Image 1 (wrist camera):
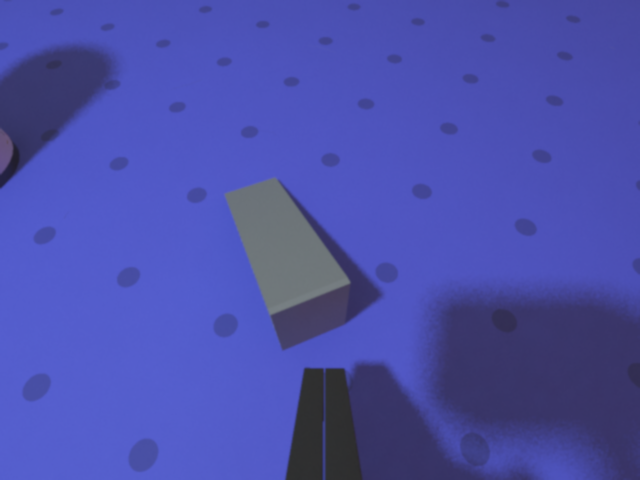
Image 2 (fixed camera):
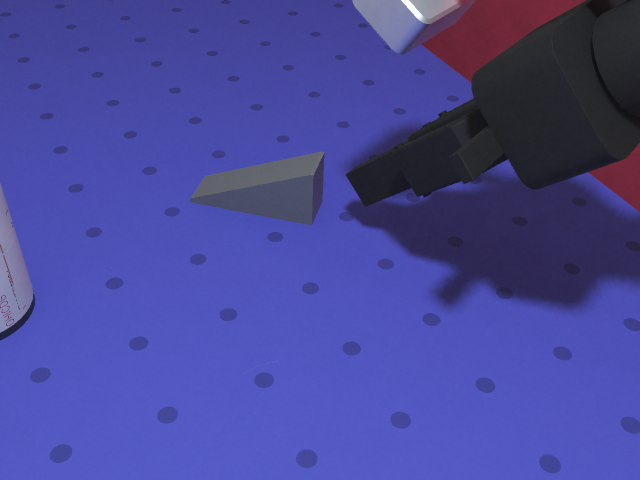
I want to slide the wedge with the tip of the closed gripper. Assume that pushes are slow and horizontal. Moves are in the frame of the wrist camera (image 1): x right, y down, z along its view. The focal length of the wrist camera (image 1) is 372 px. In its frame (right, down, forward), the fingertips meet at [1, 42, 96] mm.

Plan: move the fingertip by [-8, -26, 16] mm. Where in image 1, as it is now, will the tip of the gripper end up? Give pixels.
[296, 295]

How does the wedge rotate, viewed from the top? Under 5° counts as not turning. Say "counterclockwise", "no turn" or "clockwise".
no turn

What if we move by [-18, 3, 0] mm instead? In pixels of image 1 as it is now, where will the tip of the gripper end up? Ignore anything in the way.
[252, 418]

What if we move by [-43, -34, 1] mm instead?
[158, 272]

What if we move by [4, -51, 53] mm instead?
[331, 218]

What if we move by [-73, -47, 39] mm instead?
[122, 227]

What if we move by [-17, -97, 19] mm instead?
[268, 62]
